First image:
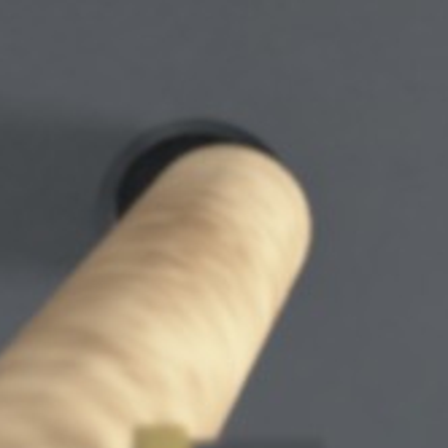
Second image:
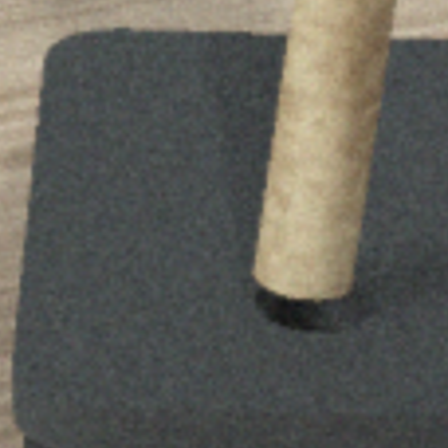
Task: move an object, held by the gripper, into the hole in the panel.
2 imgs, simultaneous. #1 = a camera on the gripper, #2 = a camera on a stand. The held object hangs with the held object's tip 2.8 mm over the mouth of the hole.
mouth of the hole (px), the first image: (195, 218)
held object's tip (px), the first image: (225, 228)
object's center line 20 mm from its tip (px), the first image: (169, 311)
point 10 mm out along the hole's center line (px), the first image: (193, 256)
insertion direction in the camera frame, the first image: [0.10, -0.28, 0.95]
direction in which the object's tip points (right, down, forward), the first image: [0.22, -0.28, 0.94]
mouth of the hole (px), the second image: (315, 302)
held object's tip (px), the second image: (302, 277)
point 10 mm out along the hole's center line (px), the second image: (320, 197)
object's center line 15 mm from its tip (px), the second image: (328, 112)
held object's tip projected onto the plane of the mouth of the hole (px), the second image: (301, 307)
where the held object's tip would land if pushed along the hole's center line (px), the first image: (225, 218)
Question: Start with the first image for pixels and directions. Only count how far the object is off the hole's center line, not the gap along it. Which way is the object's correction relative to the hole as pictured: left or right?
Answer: Left
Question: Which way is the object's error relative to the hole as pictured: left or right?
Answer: Right
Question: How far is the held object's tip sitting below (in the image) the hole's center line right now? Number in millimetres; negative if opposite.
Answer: 0.0
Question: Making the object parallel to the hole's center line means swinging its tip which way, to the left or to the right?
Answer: left
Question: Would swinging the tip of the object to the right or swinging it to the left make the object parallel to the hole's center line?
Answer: left
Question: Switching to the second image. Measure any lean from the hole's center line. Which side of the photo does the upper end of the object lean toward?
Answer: The right.
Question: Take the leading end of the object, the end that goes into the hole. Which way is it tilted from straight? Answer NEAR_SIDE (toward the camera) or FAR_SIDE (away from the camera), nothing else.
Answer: NEAR_SIDE
